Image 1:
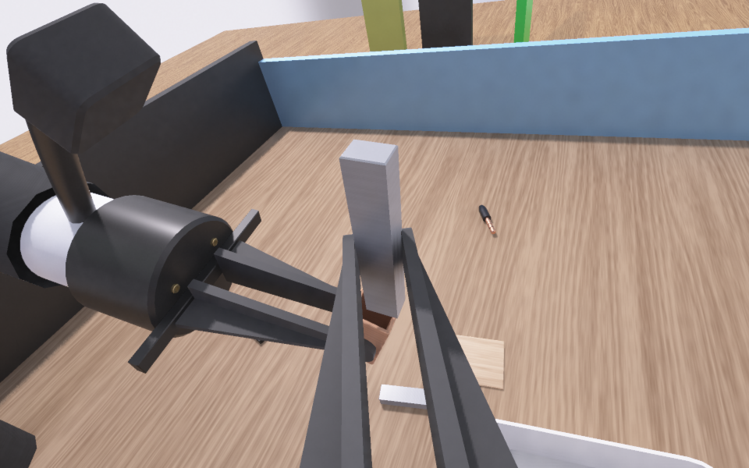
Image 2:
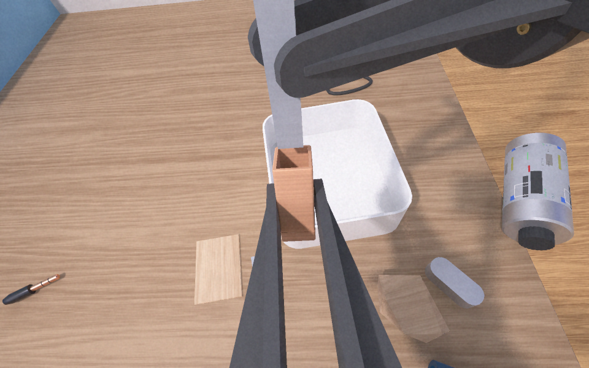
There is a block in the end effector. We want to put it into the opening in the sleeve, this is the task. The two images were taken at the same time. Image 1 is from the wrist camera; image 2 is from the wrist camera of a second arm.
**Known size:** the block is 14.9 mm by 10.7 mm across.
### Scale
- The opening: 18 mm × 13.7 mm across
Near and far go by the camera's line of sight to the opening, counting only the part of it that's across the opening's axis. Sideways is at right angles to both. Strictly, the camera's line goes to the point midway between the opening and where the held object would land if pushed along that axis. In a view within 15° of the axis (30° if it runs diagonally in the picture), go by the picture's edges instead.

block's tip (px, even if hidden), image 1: (386, 304)
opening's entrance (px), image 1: (375, 310)
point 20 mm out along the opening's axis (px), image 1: (383, 289)
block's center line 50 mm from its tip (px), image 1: (377, 226)
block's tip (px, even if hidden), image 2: (290, 136)
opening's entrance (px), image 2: (292, 156)
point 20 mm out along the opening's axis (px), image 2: (289, 113)
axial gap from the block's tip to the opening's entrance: 8 mm
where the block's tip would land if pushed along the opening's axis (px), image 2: (291, 152)
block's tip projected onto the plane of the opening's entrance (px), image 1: (382, 312)
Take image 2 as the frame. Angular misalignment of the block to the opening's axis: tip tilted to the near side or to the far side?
far side
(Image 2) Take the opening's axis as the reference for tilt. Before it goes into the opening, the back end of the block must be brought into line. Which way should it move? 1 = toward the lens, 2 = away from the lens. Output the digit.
2
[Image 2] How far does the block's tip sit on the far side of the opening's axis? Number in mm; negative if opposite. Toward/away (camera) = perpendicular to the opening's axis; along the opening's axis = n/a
4
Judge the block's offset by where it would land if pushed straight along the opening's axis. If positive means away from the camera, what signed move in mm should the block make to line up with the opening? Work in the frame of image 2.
-4 mm
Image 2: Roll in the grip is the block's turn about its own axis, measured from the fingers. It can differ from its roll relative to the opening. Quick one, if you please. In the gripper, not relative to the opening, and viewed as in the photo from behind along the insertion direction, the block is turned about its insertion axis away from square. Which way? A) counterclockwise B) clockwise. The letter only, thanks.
B
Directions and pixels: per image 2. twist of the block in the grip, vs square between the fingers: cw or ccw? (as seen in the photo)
cw
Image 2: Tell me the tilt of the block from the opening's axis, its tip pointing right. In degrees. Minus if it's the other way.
1
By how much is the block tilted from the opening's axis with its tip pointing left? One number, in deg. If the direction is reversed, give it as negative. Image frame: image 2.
-1
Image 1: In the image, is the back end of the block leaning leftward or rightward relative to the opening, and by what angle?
Leftward, 17°
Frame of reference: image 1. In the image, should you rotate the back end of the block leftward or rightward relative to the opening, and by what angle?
Rightward, 17°
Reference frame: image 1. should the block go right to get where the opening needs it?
no
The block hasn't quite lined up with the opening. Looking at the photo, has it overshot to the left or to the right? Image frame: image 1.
It has overshot to the right.
